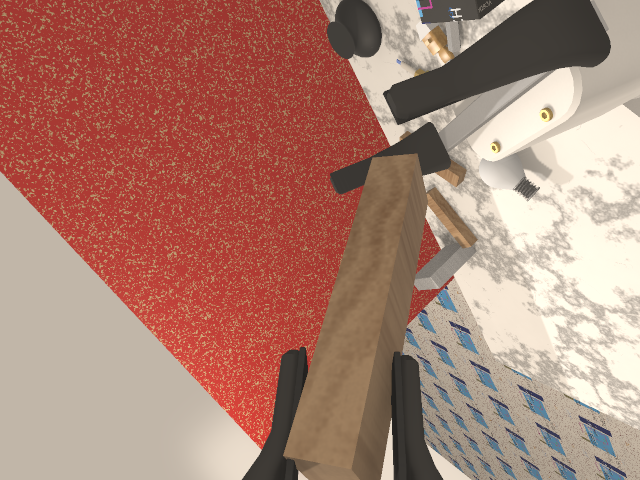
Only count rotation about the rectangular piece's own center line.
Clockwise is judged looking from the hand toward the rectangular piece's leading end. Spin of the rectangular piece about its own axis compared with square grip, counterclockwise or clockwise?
counterclockwise
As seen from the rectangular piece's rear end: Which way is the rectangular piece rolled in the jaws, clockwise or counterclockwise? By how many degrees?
counterclockwise, 17°
